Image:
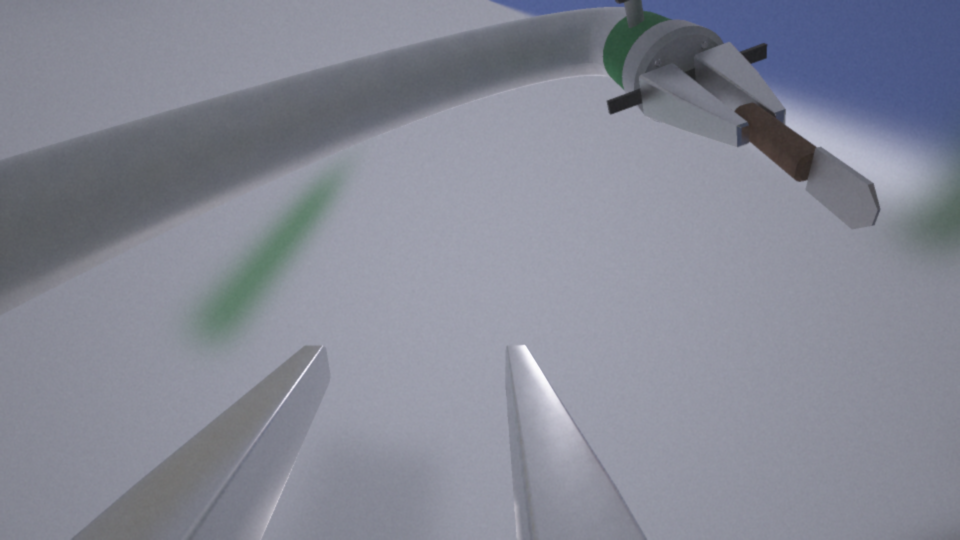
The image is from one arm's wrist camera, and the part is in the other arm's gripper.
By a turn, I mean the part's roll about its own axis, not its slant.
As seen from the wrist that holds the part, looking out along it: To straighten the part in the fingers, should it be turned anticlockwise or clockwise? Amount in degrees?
Clockwise, 5 degrees
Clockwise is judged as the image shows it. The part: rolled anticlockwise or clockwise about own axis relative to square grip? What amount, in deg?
Clockwise, 5 degrees
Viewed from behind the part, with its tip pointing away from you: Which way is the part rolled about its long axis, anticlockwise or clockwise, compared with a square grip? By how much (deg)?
Anticlockwise, 5 degrees
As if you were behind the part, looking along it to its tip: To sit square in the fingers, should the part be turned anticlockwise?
No
